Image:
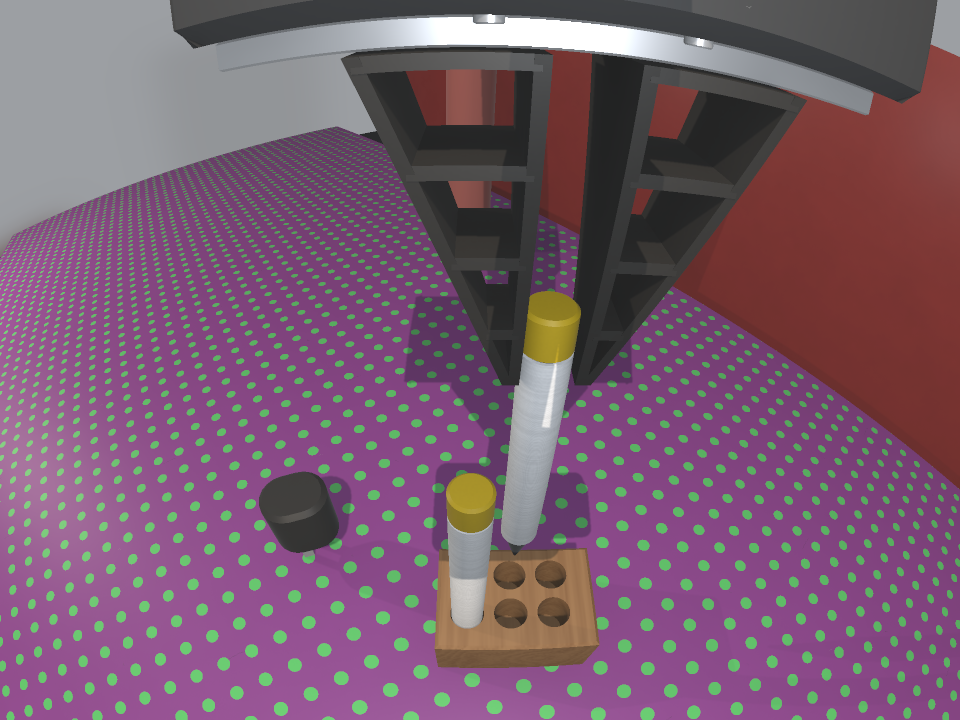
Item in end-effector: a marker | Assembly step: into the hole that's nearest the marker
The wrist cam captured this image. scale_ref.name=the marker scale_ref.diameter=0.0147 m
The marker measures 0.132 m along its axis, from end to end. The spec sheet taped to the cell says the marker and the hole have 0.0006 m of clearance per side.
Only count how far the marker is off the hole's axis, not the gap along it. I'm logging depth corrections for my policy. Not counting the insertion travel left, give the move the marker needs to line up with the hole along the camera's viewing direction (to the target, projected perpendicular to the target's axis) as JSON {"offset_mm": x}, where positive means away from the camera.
{"offset_mm": 1.5}

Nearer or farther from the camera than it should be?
nearer

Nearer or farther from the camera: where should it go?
farther
